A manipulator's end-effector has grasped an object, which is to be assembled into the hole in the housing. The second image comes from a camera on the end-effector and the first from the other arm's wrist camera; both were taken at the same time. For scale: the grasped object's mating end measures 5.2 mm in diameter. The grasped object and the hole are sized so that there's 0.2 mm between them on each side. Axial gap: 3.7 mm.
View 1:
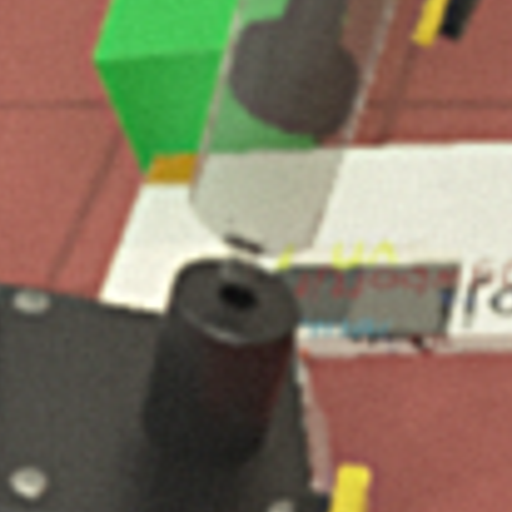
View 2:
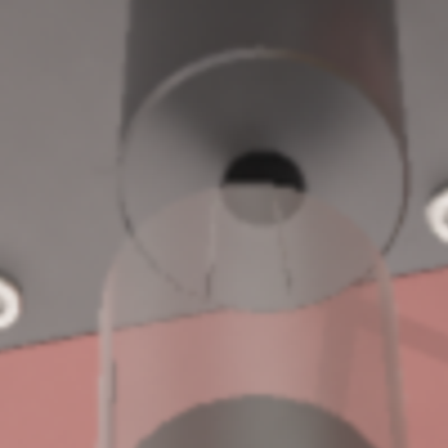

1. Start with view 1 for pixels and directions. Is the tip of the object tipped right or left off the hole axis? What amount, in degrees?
left, 1°
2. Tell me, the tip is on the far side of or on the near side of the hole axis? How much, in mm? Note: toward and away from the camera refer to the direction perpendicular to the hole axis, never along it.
far side, 0.3 mm
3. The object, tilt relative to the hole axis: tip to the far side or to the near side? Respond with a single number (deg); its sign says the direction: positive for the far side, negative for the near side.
2
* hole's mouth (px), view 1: (238, 296)
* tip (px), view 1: (236, 273)
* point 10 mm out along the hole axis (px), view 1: (253, 242)
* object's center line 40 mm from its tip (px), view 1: (306, 37)
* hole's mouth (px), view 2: (263, 188)
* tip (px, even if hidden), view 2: (245, 214)
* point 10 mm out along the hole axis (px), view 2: (263, 269)
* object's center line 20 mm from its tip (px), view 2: (251, 399)
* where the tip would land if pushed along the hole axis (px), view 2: (246, 184)
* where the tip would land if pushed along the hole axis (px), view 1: (231, 293)
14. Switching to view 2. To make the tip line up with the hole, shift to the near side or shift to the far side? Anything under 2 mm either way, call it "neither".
neither
